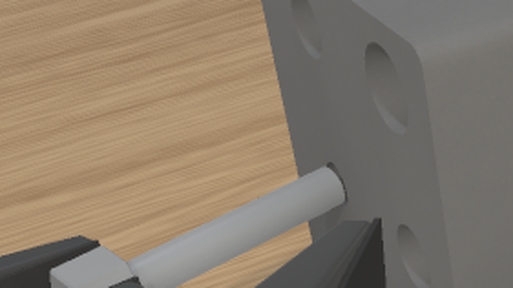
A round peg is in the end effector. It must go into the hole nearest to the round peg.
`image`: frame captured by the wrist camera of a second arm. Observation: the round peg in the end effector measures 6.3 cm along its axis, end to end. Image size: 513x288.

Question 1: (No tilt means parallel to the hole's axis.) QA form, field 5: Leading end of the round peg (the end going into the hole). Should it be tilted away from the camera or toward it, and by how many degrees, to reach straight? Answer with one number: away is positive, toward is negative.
-9.5°
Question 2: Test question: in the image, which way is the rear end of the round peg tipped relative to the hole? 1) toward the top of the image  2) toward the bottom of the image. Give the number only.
2
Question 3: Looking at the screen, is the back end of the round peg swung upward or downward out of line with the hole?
downward
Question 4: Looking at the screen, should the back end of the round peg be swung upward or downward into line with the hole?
upward
